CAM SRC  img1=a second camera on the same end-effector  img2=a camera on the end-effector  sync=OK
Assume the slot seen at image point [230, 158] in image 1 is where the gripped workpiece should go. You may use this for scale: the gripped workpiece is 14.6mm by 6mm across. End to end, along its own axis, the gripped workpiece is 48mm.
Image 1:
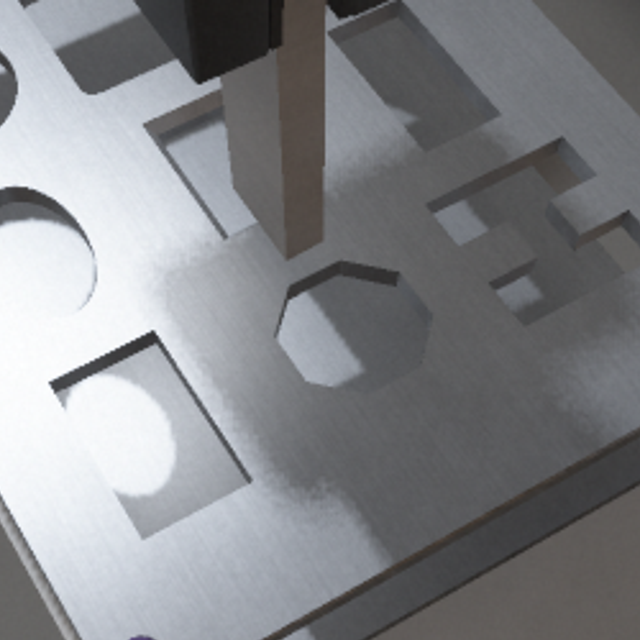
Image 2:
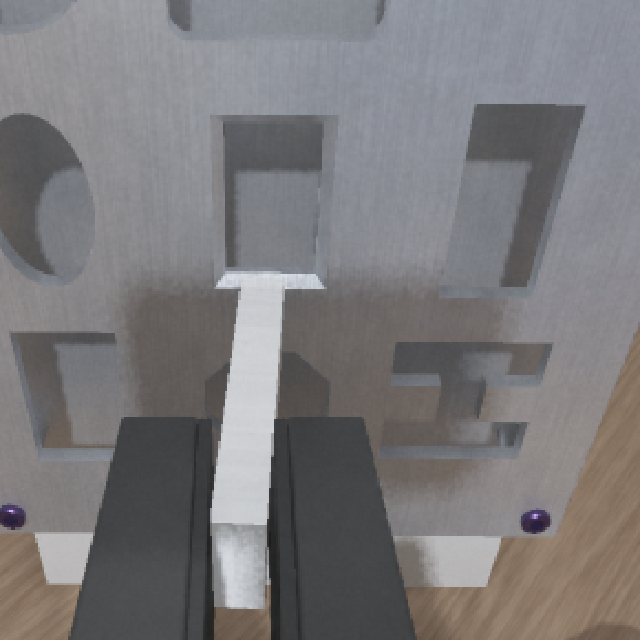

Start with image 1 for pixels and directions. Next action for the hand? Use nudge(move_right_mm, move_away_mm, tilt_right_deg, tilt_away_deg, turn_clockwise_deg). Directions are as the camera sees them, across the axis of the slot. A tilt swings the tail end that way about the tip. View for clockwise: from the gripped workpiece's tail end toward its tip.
nudge(-6.6, 13.7, 3, 2, 0)
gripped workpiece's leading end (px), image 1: (277,214)
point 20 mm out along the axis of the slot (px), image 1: (224,38)
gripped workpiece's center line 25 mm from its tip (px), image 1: (269,66)
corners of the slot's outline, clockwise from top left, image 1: (155,127), (232,92), (306,190), (228,228)
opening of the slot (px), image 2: (272,208)
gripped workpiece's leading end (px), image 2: (262,319)
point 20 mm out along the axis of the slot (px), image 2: (273,287)
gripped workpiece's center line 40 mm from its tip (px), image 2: (243,517)
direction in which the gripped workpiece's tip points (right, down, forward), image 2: [0.07, -0.74, 0.67]
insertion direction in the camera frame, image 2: [0.01, -0.73, 0.68]
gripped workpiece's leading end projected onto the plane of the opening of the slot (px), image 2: (262,304)
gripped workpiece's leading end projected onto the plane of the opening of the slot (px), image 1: (277,233)
